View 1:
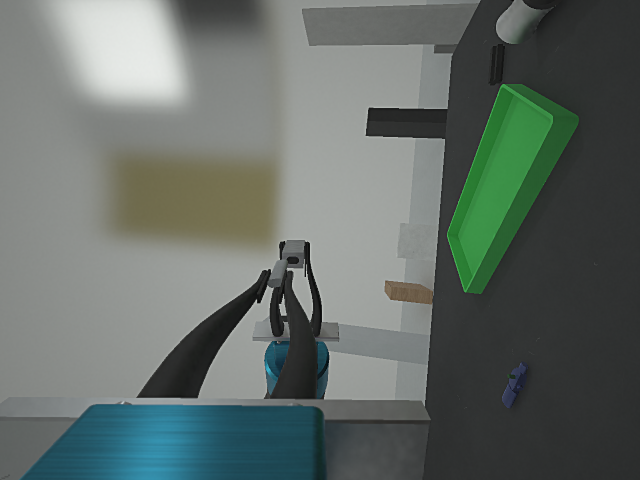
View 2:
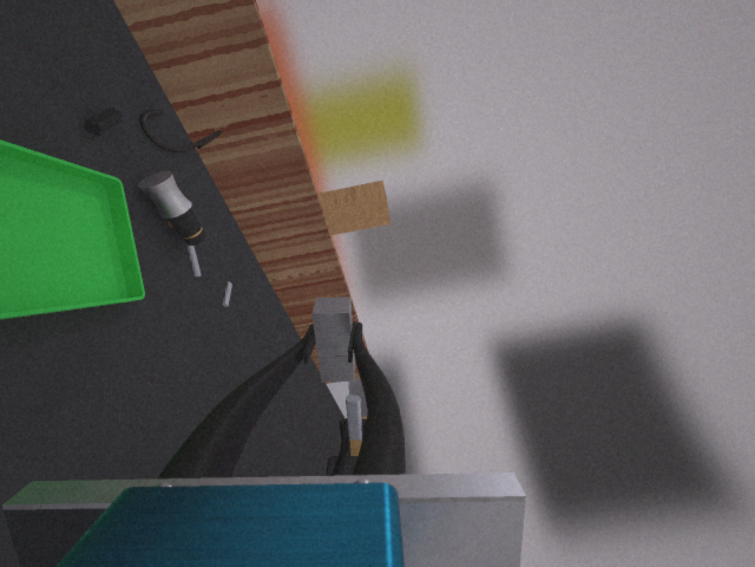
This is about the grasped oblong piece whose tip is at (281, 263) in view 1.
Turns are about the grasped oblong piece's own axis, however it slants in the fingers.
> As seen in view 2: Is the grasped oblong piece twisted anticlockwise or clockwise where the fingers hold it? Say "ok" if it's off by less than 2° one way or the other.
Clockwise
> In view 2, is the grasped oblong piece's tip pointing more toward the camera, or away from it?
Toward
